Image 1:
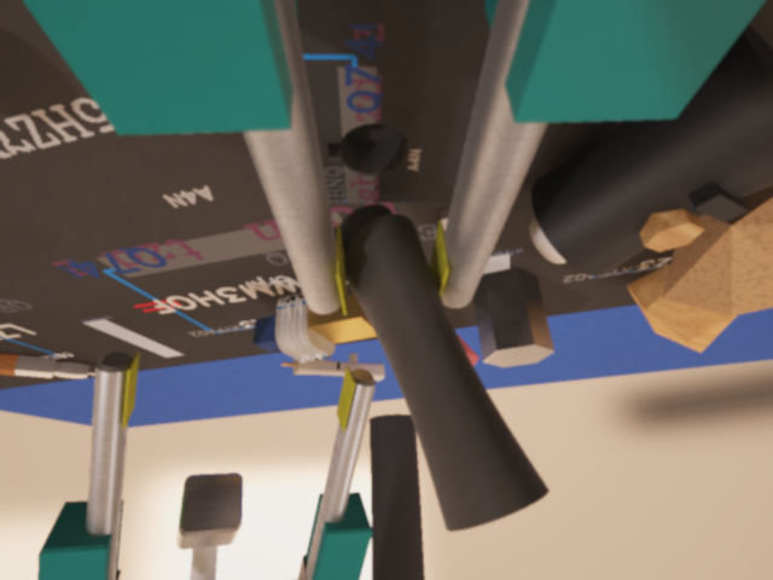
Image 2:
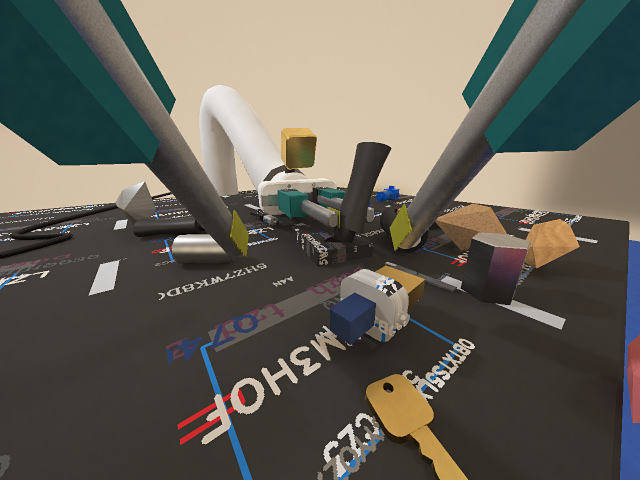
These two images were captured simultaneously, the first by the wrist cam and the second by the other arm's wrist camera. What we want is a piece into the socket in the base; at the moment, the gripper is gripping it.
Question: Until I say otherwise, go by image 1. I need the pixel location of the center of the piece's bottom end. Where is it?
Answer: (365, 222)

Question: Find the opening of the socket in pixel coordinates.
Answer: (374, 151)

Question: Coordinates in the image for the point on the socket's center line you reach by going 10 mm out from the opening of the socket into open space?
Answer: (375, 183)

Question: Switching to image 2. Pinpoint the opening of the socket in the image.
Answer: (335, 239)

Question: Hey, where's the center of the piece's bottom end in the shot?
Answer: (343, 239)

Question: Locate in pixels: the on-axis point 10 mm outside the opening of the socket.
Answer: (335, 229)

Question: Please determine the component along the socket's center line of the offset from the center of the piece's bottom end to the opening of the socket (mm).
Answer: 6.6 mm

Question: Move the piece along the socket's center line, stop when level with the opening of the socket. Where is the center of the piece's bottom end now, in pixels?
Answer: (342, 247)

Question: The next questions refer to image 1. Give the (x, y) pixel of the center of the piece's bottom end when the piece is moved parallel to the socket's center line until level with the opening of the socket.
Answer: (364, 203)

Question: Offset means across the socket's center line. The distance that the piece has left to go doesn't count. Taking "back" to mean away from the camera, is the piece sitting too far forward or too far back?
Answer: too far back

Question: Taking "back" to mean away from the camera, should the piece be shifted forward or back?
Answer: forward

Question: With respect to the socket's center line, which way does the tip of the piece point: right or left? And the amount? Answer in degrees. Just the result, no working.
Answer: left, 19°

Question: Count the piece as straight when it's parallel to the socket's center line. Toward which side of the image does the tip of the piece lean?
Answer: Left

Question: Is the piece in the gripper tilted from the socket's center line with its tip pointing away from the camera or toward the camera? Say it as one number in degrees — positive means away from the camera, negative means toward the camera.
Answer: 0

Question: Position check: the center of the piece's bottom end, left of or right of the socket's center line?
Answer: left

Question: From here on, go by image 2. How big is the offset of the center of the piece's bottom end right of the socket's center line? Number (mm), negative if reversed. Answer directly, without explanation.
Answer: 6.9

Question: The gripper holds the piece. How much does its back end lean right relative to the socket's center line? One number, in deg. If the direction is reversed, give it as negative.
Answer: 17

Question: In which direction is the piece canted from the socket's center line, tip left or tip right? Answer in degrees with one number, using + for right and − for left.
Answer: -17
